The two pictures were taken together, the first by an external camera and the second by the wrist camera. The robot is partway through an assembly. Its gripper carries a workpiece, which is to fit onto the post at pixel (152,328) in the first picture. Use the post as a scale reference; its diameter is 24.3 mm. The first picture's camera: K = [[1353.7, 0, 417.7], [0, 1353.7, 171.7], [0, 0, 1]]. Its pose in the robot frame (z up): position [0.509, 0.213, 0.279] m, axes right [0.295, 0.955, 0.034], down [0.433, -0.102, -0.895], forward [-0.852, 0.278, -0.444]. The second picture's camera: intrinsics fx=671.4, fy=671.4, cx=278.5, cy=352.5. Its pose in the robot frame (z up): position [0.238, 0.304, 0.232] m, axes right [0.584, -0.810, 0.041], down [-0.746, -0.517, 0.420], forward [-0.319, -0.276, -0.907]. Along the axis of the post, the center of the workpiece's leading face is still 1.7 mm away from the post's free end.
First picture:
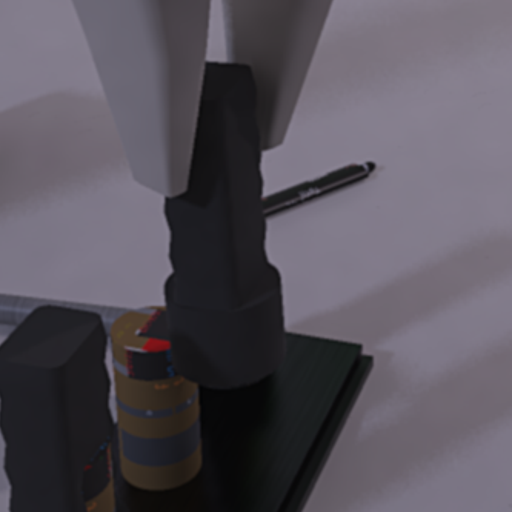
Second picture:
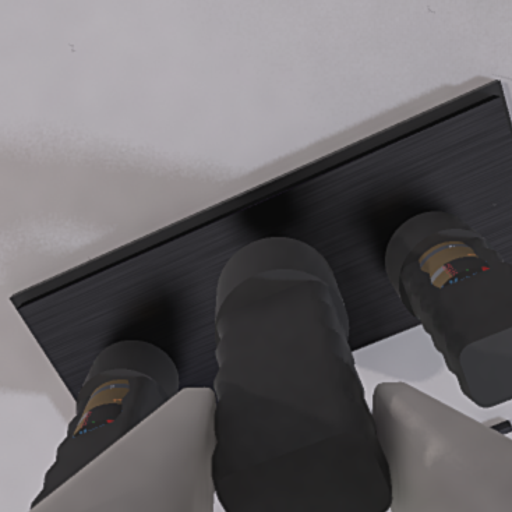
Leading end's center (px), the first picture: [229, 355]
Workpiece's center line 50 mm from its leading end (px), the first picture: [214, 195]
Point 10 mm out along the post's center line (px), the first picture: [150, 298]
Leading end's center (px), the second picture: [276, 294]
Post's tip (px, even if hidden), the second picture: [285, 385]
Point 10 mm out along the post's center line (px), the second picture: [287, 401]
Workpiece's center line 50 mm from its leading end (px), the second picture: [290, 390]
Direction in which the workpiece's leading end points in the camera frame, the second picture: [-0.06, -0.47, 0.88]
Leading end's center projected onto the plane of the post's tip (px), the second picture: [276, 292]
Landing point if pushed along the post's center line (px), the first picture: [229, 360]
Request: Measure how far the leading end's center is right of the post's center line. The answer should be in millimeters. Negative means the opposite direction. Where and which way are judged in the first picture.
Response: 21
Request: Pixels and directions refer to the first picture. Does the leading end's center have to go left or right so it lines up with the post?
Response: Left
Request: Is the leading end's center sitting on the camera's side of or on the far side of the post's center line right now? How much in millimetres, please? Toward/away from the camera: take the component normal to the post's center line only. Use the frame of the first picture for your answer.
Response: Camera's side, 19 mm
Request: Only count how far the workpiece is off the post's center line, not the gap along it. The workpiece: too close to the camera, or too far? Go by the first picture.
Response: Too close
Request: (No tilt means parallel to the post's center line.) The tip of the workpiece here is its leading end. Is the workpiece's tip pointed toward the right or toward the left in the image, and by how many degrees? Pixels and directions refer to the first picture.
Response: Toward the right, 3°
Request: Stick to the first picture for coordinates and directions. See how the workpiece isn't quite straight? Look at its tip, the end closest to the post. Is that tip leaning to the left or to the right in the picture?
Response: Right
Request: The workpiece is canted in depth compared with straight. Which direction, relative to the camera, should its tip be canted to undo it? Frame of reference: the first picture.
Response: Away from the camera
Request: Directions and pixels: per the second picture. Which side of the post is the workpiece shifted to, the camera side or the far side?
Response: The camera side, 28 mm.
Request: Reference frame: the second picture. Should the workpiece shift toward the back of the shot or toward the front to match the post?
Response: Toward the back
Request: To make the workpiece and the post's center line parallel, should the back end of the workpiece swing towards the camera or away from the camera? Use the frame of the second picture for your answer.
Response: Towards
